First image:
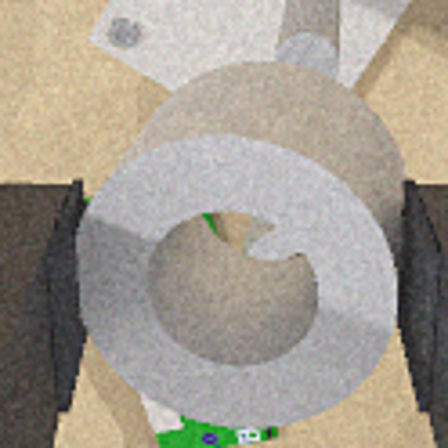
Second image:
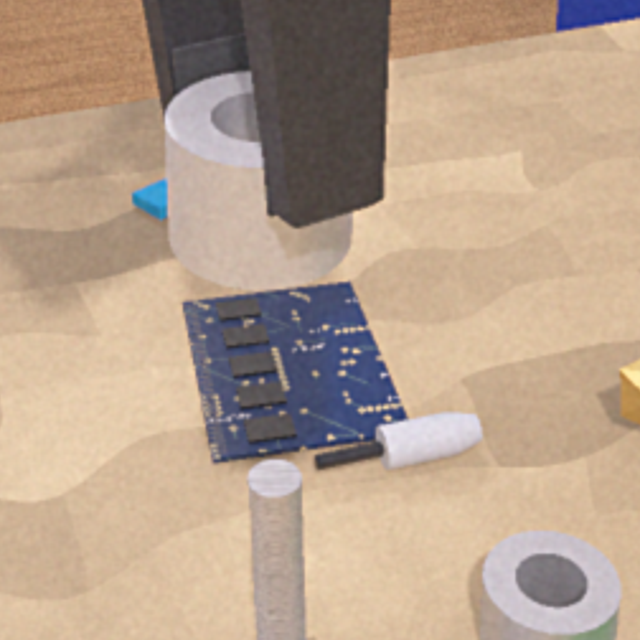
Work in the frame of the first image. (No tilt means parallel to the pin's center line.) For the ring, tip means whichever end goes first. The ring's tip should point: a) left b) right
a
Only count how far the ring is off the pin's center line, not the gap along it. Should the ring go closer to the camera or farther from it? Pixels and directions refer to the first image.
Farther
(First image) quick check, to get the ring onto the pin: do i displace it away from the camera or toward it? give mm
away from the camera, 1 mm
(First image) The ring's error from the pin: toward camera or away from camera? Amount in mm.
Toward camera, 1 mm.
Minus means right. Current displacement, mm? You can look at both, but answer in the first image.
2 mm
